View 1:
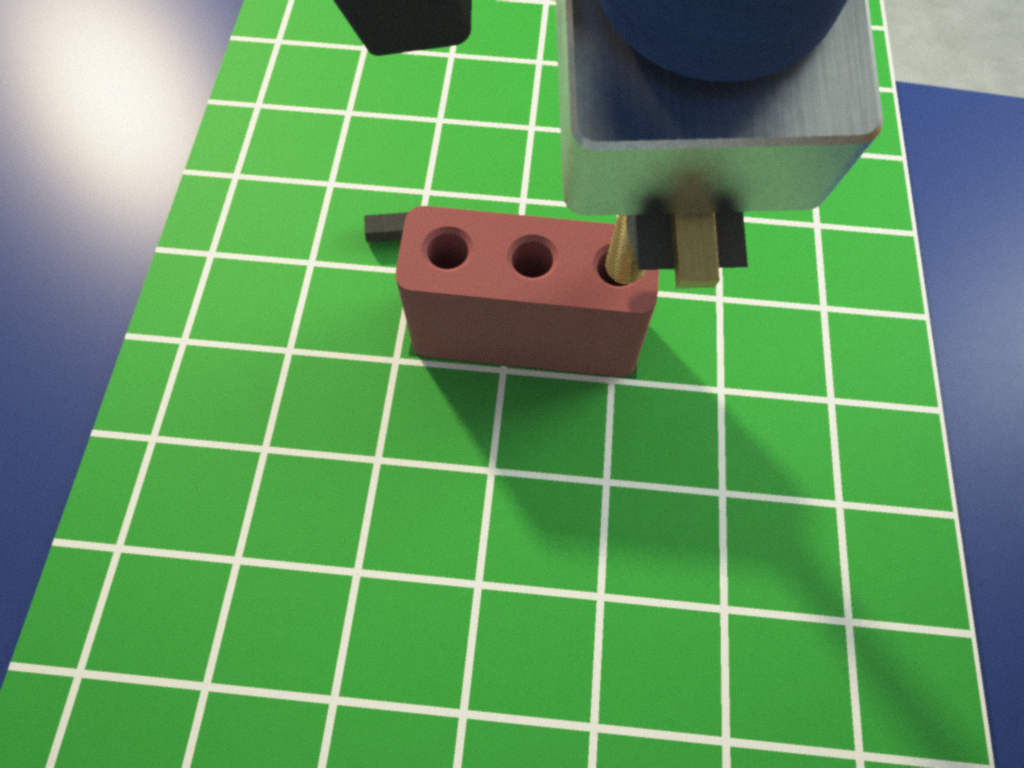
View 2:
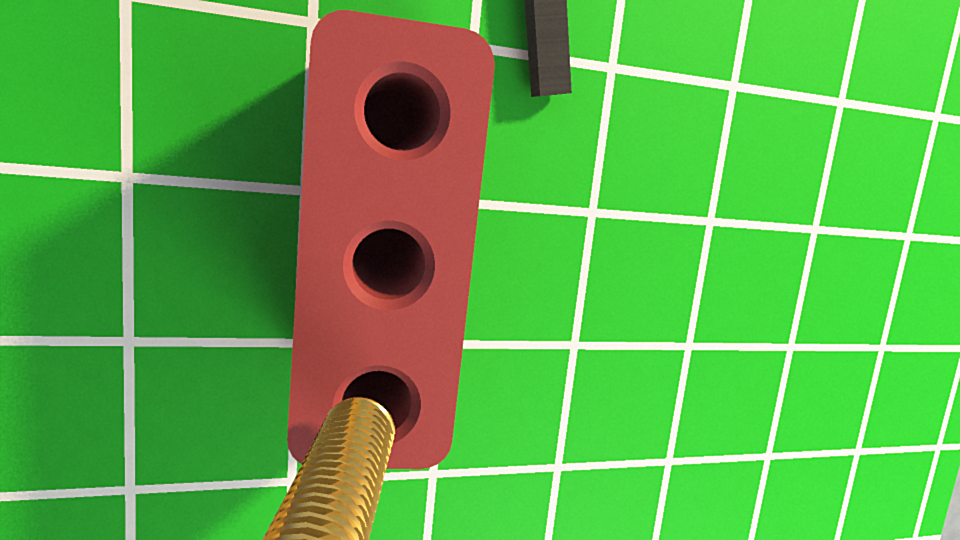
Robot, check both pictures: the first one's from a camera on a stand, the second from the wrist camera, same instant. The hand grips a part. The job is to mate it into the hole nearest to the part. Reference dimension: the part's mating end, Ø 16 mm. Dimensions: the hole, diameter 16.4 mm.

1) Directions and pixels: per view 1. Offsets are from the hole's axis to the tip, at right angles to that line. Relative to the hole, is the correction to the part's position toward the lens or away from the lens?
Away from the lens

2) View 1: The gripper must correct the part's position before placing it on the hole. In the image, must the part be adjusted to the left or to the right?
To the left

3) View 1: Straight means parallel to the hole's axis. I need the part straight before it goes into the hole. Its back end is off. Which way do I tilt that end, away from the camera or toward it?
Away from the camera.
